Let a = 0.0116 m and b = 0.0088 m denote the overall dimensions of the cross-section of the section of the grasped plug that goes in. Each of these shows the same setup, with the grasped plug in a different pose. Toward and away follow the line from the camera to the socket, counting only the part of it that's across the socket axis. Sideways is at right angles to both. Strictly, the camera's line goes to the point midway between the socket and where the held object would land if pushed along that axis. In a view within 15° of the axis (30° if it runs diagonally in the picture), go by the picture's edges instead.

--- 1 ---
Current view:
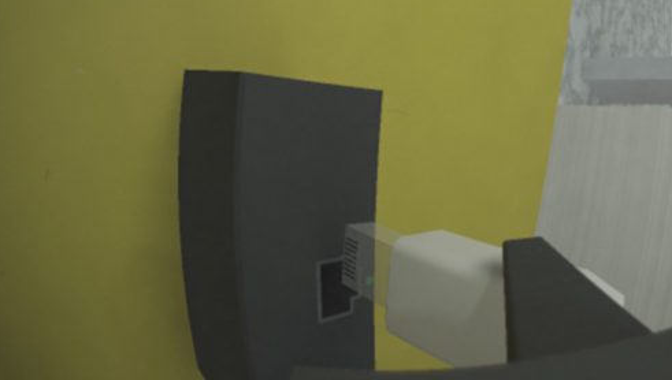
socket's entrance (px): (335, 288)
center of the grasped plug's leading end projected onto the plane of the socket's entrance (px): (337, 242)

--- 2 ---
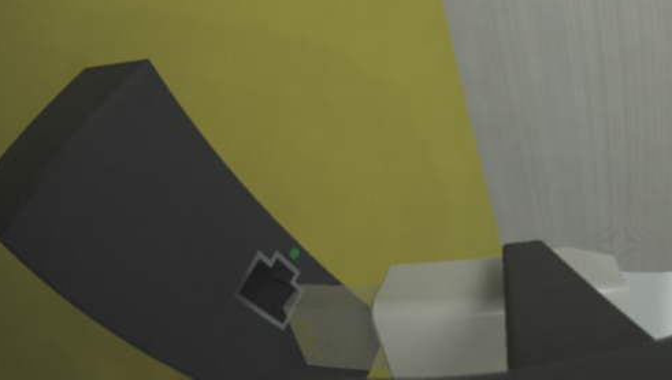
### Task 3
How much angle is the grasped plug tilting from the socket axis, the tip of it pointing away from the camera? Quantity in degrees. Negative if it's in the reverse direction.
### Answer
-10.2
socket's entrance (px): (271, 292)
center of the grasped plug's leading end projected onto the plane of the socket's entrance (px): (263, 306)

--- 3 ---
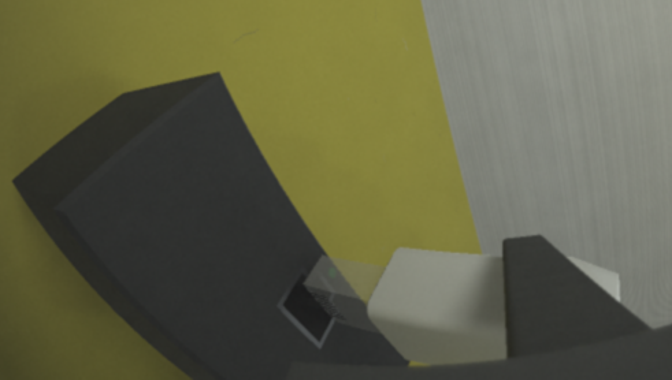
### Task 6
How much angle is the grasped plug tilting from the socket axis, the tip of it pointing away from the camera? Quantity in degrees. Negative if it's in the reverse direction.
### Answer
0.6
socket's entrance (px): (310, 309)
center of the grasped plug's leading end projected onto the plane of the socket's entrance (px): (315, 287)

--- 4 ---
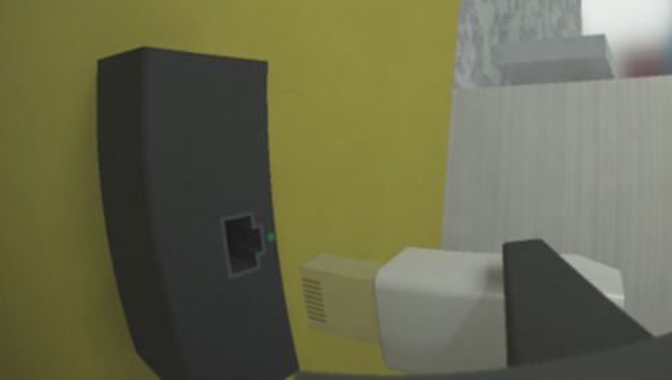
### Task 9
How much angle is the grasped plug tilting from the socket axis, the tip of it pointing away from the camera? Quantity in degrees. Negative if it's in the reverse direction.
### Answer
-8.2
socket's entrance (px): (240, 244)
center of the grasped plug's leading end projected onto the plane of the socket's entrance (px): (220, 250)

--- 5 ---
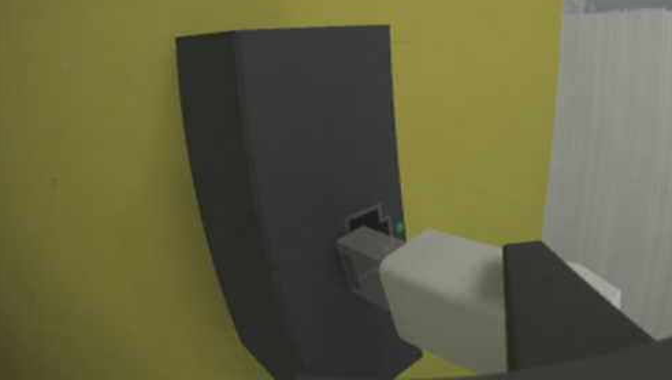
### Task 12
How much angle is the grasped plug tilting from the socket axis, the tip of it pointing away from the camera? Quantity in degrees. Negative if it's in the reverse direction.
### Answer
1.5
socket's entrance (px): (367, 242)
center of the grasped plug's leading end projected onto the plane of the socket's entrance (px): (352, 257)
